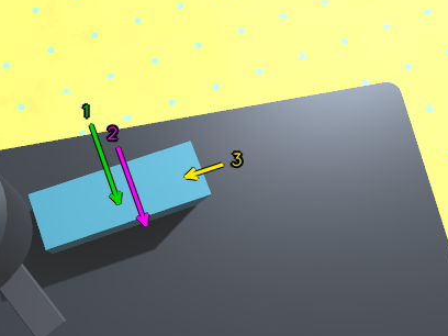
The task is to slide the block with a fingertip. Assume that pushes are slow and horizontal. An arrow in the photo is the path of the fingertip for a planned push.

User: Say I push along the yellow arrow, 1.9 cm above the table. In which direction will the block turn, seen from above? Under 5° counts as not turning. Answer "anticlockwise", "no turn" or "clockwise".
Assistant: no turn

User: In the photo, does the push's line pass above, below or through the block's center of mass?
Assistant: Through it

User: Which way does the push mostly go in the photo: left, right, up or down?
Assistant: left

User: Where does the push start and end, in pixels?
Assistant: From (221, 164) to (186, 176)
